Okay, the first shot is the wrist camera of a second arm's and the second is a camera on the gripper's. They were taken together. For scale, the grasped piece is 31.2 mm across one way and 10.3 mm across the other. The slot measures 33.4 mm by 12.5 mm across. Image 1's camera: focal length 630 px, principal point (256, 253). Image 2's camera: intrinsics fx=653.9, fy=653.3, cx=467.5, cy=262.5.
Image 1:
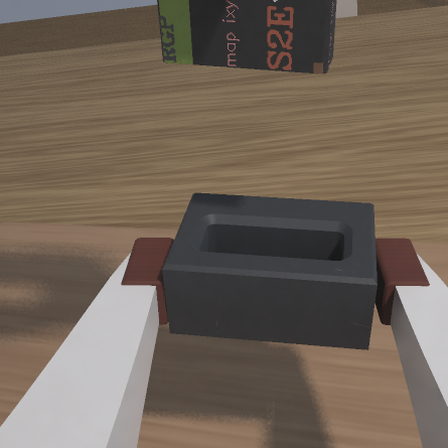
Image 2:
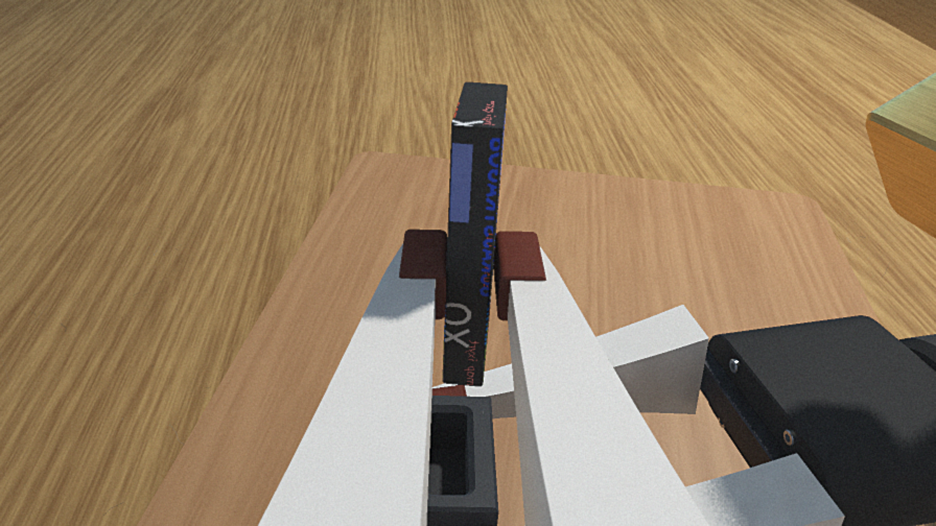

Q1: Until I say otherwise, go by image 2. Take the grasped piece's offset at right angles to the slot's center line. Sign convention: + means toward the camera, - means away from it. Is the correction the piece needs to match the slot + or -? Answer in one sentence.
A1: The correction is -.
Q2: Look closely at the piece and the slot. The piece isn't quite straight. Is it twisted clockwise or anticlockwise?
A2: clockwise
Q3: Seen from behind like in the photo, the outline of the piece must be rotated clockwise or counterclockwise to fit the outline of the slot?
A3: counterclockwise
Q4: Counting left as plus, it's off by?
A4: -4 mm
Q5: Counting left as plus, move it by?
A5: 4 mm
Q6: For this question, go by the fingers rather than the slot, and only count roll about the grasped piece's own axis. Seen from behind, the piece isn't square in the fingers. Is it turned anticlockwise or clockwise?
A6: clockwise
